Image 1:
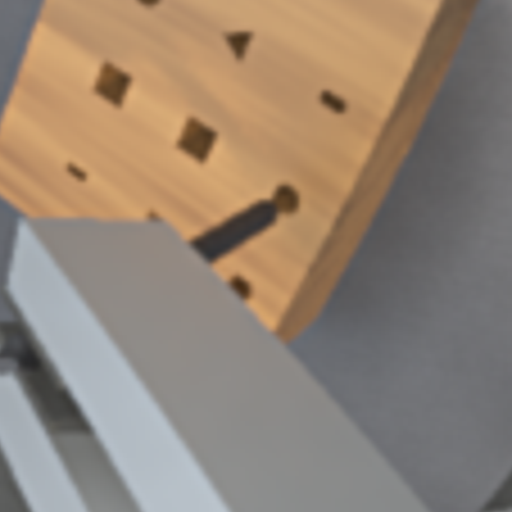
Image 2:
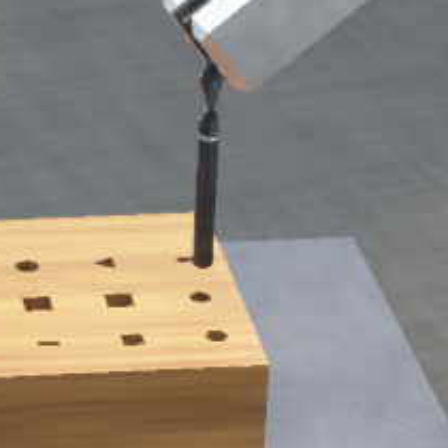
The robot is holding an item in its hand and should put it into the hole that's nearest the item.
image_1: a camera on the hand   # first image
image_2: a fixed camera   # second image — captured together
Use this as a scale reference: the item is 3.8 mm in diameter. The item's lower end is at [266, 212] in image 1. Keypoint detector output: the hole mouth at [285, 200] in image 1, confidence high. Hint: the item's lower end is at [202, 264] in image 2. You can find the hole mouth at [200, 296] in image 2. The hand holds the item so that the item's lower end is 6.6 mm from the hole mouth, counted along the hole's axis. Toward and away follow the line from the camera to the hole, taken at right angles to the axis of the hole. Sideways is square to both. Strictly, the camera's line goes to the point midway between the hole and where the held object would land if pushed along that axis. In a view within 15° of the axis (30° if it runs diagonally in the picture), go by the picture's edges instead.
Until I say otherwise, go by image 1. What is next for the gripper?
It's lined up and straight, so push it straight in.

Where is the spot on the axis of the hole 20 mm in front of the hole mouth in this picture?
[223, 238]

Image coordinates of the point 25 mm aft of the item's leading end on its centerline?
[179, 265]

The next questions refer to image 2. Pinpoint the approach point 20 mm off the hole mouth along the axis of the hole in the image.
[205, 199]

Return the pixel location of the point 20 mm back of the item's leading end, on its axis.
[207, 167]

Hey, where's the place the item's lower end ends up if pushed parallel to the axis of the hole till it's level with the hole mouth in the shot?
[200, 296]

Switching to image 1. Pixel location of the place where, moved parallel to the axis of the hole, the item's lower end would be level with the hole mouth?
[285, 200]
